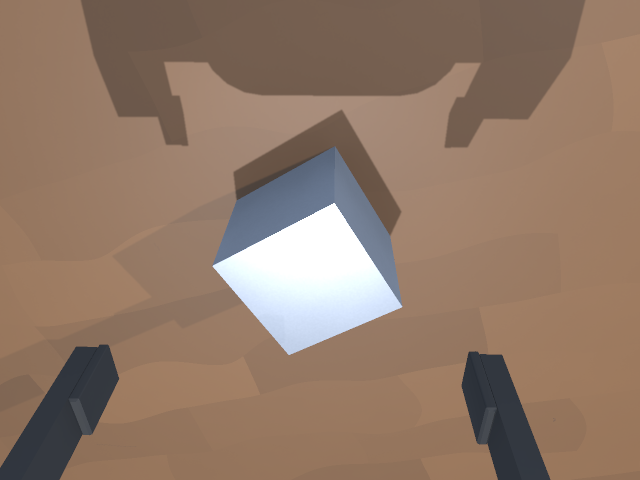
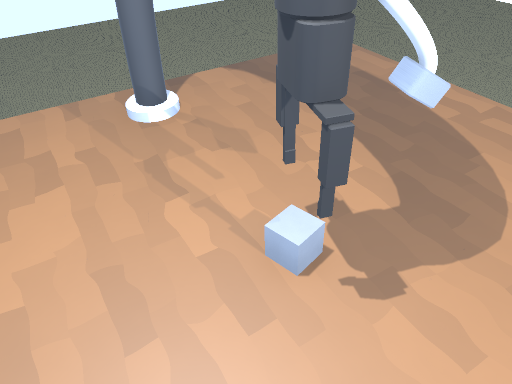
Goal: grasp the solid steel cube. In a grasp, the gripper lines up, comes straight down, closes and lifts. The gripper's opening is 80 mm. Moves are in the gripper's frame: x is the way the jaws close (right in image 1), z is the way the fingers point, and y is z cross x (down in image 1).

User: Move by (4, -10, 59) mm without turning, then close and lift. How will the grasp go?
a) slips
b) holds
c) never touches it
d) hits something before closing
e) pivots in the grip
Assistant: a

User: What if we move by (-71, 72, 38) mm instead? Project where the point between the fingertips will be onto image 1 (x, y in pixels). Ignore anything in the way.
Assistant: (114, 423)

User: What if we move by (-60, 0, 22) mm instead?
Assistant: (71, 300)

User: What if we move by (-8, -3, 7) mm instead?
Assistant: (257, 331)
